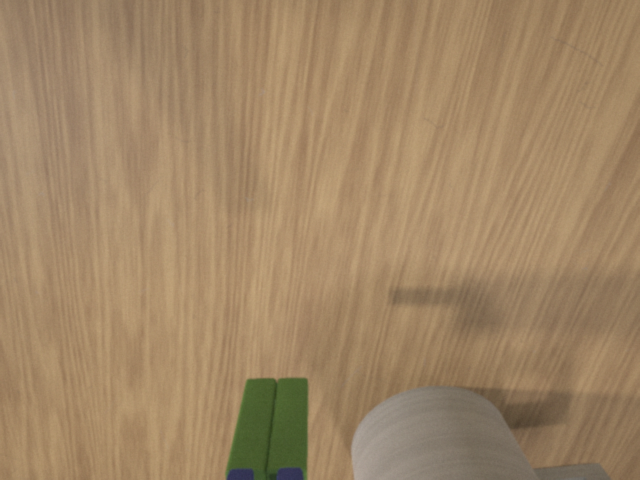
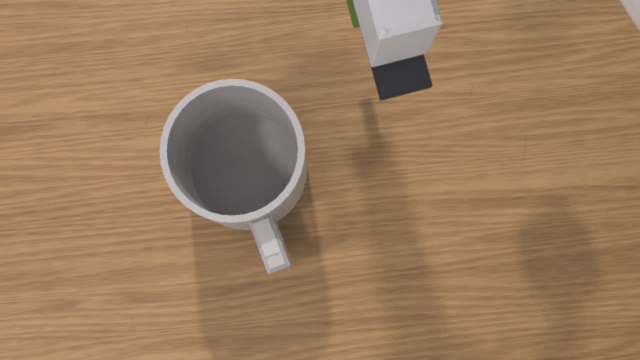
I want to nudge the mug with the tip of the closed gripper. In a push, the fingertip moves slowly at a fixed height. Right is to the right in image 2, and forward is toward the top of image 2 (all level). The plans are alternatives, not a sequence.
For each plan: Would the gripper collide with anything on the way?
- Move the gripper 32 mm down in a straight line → No.
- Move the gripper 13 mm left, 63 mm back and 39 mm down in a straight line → No.
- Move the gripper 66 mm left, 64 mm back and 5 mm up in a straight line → Yes.
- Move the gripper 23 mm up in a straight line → No.
